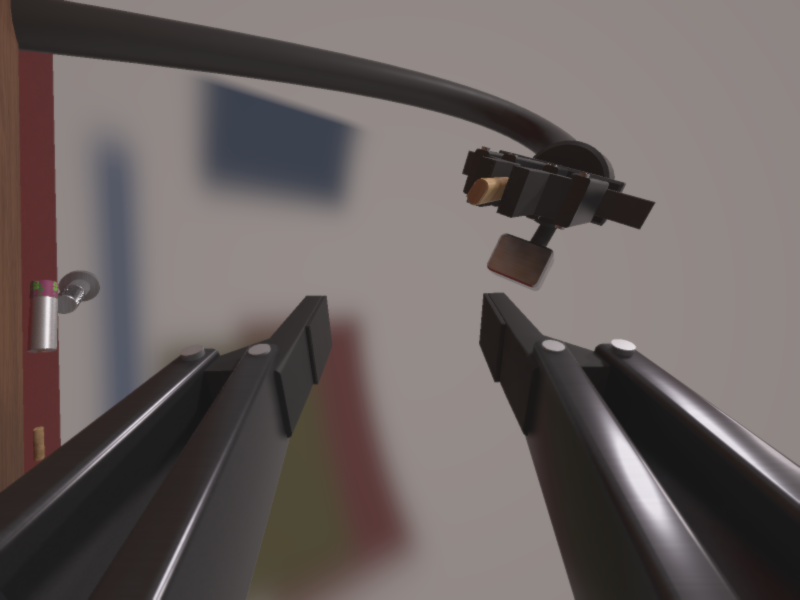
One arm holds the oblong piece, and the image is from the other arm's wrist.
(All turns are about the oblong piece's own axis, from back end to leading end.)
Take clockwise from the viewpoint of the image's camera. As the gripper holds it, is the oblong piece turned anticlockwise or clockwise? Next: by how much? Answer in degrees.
Clockwise, 16.8 degrees
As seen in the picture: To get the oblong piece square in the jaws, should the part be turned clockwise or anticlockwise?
Anticlockwise
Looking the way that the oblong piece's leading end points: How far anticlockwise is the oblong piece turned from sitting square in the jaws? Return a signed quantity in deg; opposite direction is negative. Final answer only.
16.8
